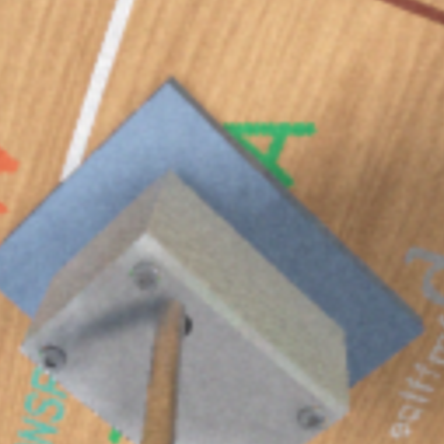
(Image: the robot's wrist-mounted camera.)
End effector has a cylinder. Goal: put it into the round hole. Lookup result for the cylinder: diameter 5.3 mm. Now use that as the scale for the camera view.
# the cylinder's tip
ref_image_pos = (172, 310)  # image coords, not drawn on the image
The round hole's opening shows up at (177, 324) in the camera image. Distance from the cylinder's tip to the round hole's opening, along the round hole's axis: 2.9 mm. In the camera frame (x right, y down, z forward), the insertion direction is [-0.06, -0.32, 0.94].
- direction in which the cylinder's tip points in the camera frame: [-0.13, -0.32, 0.94]
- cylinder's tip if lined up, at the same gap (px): (176, 332)
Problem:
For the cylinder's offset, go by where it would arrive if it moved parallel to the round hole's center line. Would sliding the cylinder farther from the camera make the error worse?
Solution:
No
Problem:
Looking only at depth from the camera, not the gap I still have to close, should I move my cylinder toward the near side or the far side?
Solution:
Toward the far side.
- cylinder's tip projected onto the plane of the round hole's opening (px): (173, 302)
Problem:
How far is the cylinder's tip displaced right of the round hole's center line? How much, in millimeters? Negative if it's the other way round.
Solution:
-1.7
